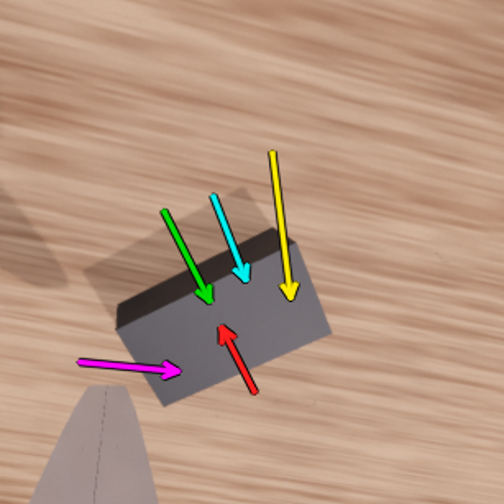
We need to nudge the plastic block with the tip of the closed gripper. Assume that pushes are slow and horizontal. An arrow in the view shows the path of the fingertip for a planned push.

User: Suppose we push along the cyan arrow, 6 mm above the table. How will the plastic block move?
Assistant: It slides, and turns clockwise by about 25° (seen from above).
